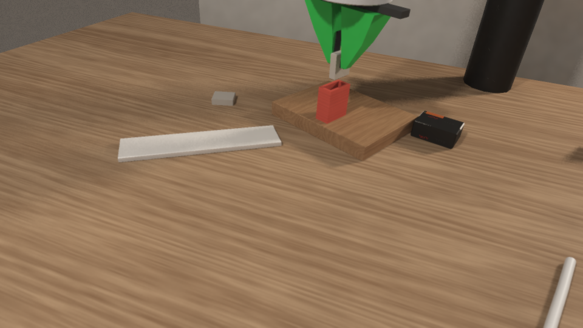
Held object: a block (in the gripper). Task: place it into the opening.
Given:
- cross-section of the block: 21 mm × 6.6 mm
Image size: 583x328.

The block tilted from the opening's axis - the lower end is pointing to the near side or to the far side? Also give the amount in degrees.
Near side, 1°
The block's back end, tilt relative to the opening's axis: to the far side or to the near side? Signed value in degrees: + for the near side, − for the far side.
-1
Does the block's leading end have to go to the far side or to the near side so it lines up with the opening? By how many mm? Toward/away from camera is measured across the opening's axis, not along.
Can't tell exactly from this view: probably between 1.0 mm to the near side and 9.0 mm to the far side. A closer look or another angle would help.
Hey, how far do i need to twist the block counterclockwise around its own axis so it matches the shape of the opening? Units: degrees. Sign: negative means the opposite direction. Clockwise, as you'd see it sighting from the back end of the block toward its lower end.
0
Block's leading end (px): x=339, y=76
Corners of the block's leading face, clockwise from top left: x=330, y=78, x=343, y=73, x=347, y=75, x=334, y=80
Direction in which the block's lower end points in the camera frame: [-0.02, 0.84, 0.54]
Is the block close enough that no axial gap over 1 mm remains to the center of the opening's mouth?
No
